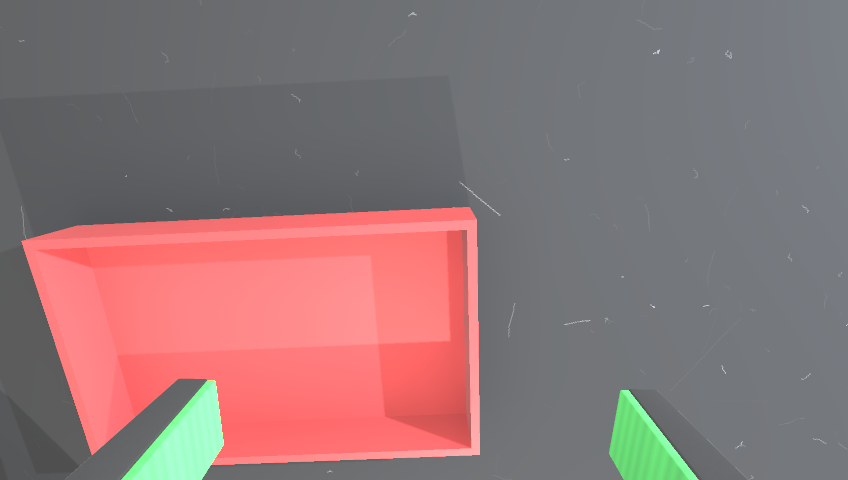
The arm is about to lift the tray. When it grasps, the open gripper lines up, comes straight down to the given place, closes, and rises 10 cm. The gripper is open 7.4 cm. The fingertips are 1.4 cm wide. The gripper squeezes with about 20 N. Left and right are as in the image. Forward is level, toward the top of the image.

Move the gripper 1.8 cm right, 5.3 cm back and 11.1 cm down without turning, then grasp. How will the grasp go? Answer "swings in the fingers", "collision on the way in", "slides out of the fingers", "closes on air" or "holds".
holds

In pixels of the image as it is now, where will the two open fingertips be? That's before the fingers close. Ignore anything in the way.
[383, 350] and [534, 353]

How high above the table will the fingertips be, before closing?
0.8 cm
